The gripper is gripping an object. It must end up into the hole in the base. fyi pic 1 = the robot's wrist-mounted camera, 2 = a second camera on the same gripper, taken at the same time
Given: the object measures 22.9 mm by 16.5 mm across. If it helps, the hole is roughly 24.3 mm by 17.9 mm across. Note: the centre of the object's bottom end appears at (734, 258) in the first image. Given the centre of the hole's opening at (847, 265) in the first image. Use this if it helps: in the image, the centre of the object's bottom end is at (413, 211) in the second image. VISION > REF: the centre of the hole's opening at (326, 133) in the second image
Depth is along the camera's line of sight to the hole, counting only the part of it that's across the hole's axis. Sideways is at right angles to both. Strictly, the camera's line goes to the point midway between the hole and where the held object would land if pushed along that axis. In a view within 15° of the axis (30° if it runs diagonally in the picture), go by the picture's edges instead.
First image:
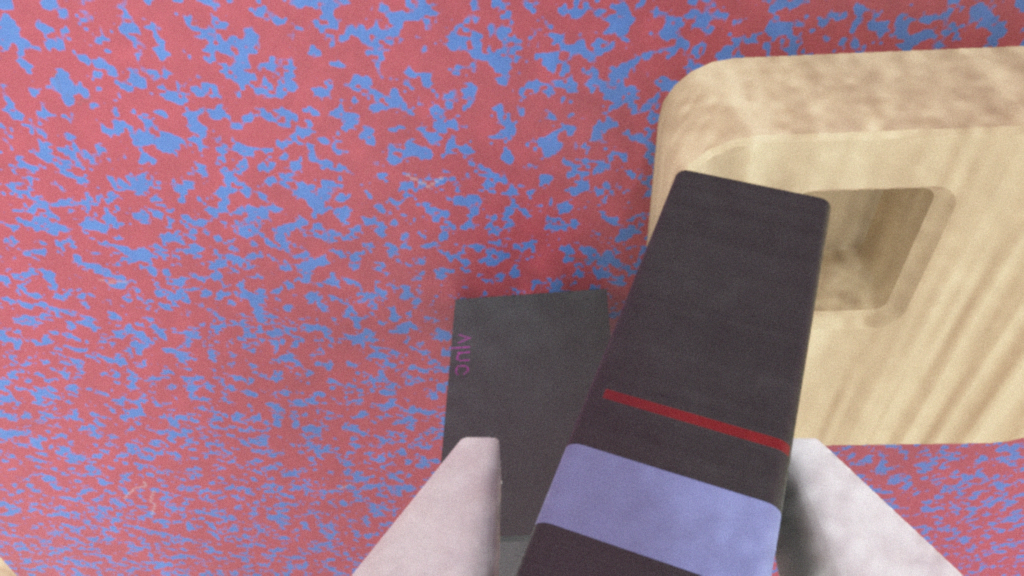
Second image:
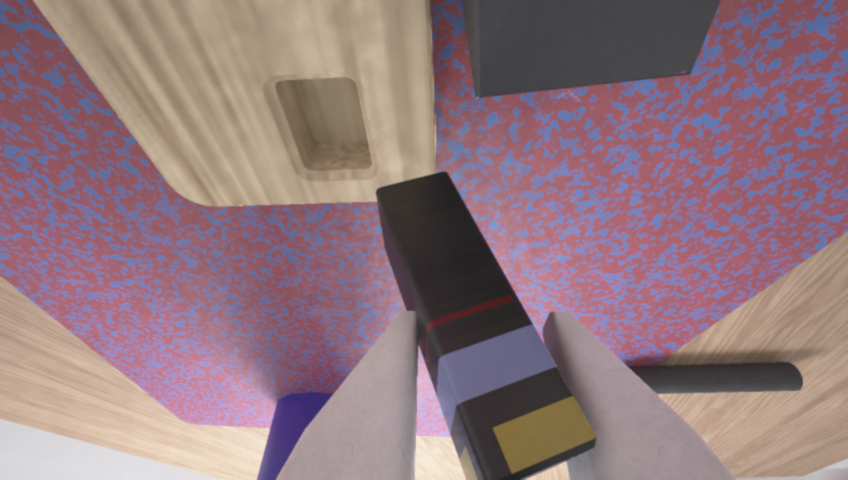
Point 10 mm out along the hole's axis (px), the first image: (867, 321)
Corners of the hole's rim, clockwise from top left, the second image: (269, 85), (353, 81), (372, 173), (304, 175)
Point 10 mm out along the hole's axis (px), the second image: (317, 160)
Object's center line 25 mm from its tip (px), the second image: (452, 300)
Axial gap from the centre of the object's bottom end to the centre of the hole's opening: 12.0 mm
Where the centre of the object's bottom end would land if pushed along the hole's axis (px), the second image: (414, 179)
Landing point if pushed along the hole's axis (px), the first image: (718, 190)

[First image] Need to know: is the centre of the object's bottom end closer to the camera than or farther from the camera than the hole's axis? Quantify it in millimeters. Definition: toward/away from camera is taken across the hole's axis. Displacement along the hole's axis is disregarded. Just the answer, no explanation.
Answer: 20.8 mm closer

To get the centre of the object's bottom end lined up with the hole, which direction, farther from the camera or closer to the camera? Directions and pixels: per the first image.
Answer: Farther

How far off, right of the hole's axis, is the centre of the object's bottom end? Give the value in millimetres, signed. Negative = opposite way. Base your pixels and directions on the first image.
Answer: -12.7

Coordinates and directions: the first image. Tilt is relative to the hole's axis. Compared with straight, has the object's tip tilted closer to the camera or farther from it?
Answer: Farther from the camera.

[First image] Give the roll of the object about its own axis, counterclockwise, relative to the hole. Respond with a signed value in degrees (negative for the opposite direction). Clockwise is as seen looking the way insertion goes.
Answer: -2.0

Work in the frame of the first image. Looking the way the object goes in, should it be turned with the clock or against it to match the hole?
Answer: Against it

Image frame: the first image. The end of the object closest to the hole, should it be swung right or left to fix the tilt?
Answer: It should be swung left.

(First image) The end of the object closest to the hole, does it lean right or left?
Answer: It leans right.

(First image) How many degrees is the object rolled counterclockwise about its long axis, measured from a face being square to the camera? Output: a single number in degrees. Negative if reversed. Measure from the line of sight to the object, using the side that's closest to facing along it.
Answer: 1.2

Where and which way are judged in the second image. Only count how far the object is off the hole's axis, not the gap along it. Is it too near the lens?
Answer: No

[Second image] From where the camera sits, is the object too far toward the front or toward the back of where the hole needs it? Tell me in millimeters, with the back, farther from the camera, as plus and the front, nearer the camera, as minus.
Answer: +8.1 mm
